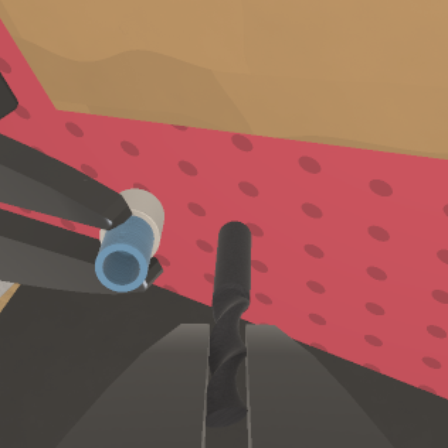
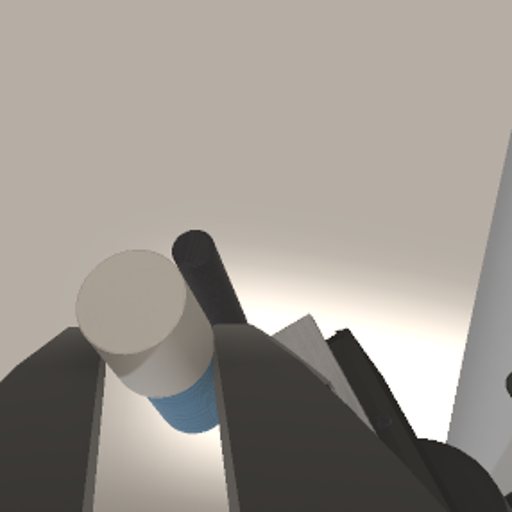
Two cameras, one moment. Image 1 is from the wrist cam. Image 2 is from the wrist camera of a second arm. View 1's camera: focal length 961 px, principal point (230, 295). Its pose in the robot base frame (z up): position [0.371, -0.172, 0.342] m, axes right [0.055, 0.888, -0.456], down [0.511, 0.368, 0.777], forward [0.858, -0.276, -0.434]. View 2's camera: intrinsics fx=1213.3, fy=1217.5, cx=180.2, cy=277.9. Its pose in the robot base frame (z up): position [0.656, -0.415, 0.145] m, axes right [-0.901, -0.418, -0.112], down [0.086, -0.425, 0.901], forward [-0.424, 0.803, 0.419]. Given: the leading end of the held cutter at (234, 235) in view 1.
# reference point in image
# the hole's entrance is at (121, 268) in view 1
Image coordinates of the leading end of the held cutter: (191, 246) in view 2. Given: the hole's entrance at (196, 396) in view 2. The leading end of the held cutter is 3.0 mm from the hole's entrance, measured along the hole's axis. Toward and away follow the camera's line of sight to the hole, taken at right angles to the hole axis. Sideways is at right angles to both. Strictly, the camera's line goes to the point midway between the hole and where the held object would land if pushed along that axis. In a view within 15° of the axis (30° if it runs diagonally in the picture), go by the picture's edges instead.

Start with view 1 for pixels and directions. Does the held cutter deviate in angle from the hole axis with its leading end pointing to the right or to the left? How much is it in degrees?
1° right

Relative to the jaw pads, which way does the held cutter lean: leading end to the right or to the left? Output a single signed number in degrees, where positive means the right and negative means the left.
1

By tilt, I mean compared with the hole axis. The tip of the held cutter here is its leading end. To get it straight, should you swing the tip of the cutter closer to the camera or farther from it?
farther

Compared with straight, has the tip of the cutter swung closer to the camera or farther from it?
closer

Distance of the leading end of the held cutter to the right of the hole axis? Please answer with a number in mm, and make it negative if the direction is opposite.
26.0

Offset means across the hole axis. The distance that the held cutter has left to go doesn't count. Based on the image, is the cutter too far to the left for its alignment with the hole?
No

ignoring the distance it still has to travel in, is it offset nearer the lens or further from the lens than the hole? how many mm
nearer the lens, 14.6 mm

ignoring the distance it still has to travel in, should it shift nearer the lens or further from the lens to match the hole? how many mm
further from the lens, 14.6 mm
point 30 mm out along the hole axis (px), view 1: (105, 322)
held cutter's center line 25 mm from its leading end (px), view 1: (232, 281)
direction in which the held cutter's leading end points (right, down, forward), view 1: [0.03, -0.46, 0.89]
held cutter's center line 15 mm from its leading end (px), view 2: (209, 285)
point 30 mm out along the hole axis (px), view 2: (235, 453)
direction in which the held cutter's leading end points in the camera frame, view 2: [-0.23, -0.47, -0.85]
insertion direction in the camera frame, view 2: [-0.26, -0.44, -0.86]
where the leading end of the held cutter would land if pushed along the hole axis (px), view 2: (187, 238)
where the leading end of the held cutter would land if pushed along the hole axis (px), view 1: (235, 230)

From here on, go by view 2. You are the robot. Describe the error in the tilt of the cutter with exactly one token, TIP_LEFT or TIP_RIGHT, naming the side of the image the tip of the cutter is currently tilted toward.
TIP_RIGHT
